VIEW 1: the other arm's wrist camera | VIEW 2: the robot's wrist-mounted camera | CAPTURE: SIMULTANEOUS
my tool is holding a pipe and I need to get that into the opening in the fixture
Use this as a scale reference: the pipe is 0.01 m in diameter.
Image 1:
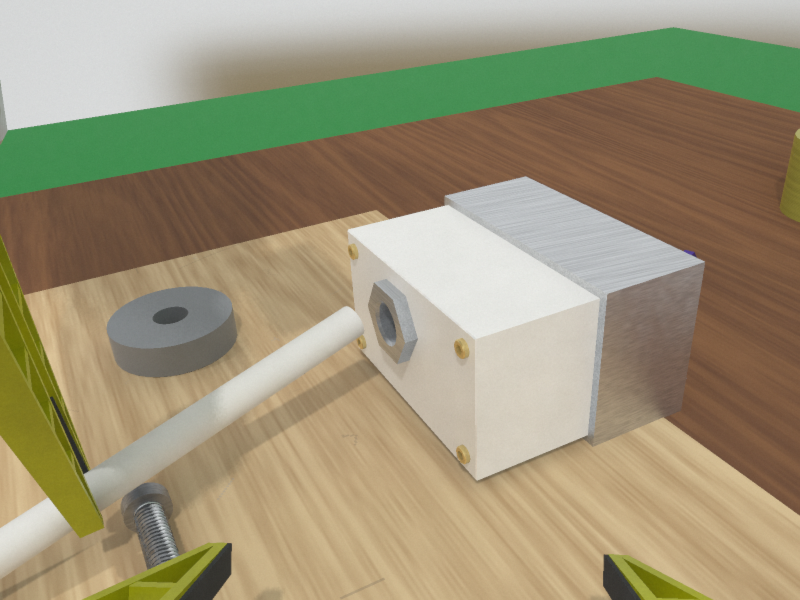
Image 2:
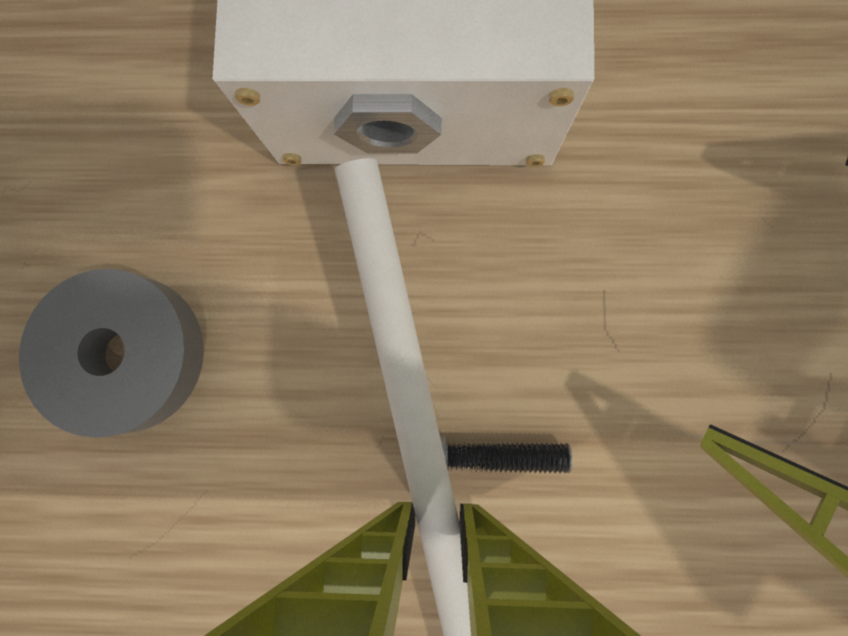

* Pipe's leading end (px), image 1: [353, 320]
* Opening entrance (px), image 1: [385, 323]
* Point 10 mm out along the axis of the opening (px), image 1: [354, 332]
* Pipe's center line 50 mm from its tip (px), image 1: [211, 414]
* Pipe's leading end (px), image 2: [356, 165]
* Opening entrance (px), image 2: [387, 134]
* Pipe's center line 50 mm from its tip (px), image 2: [403, 371]
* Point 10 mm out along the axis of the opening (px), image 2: [386, 175]
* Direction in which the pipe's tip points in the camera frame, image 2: [-0.22, -0.97, -0.06]
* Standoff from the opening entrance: 7 mm
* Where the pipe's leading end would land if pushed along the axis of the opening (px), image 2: [357, 135]
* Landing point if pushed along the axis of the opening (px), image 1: [375, 314]

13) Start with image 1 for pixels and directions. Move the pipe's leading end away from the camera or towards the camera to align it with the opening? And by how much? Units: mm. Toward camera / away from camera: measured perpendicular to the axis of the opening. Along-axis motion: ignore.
Towards, 6 mm

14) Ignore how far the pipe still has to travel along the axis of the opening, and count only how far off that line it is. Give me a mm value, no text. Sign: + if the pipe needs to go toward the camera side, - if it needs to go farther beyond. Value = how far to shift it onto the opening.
6

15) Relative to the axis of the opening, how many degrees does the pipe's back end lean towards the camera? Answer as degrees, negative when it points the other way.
6

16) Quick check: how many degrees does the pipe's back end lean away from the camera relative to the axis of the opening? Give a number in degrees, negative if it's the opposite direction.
-6

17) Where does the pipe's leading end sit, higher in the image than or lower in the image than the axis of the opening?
Higher

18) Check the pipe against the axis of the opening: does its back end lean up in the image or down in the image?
Down
